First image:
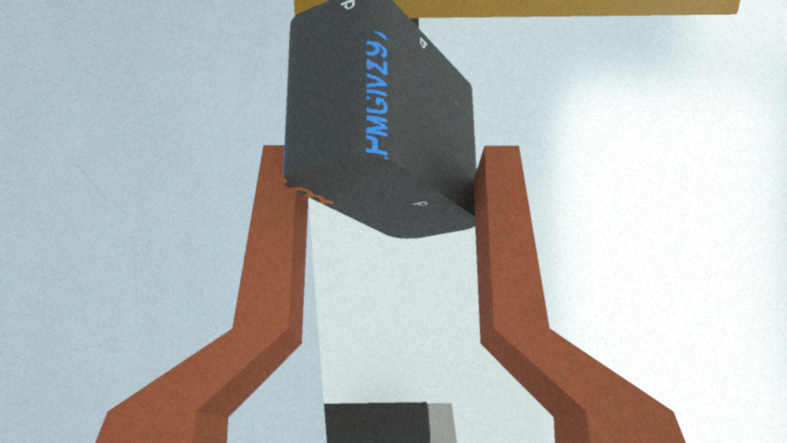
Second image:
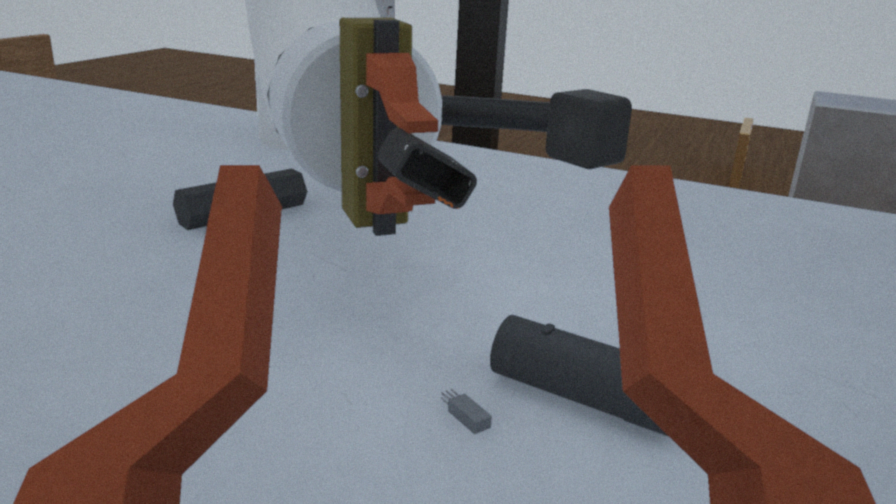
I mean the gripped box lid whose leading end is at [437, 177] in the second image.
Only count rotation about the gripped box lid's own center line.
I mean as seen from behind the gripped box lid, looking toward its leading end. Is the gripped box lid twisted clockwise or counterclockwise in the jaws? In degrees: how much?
Counterclockwise, 31°
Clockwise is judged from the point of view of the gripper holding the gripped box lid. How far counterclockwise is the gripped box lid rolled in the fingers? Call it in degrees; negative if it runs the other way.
31
